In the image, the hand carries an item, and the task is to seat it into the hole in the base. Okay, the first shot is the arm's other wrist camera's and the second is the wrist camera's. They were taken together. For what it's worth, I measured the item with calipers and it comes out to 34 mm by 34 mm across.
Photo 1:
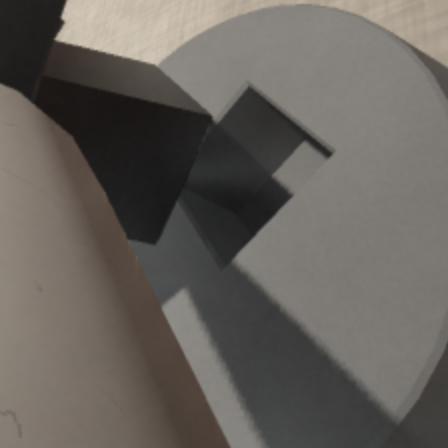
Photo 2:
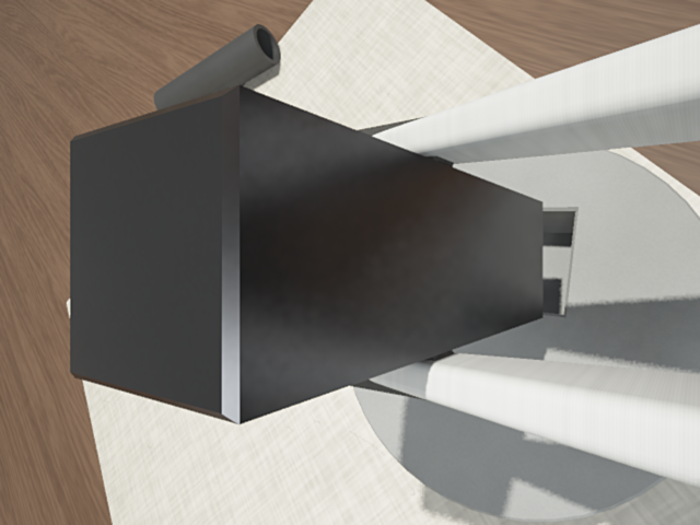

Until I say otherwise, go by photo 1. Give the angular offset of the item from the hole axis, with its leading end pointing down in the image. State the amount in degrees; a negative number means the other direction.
-14

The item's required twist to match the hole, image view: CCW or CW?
CW

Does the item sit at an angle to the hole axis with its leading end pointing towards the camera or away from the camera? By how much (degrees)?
Towards, 4°

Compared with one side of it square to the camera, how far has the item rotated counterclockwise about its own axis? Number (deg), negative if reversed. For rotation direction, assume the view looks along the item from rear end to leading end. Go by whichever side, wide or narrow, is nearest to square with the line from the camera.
-22

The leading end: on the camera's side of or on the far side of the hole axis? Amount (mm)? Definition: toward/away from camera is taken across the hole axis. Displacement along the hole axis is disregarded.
Far side, 4.1 mm

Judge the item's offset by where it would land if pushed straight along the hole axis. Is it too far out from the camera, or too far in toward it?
Too far out from the camera, 4.1 mm.
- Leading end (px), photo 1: (159,148)
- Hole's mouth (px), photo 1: (235,167)
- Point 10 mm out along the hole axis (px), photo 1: (203,150)
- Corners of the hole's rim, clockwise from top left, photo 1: (246,84), (329,151), (222,265), (167,178)
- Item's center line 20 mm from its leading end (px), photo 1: (84,131)
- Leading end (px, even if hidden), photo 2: (487,260)
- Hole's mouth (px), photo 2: (514,258)
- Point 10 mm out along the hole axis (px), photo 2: (506,250)
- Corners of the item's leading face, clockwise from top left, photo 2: (441,212), (539,206), (539,313), (441,307)
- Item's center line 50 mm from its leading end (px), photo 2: (411,259)
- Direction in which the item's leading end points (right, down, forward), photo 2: [0.58, 0.00, 0.81]
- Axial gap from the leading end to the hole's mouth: 18.1 mm
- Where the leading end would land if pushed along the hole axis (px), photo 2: (504,273)
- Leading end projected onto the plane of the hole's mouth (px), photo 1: (216,178)
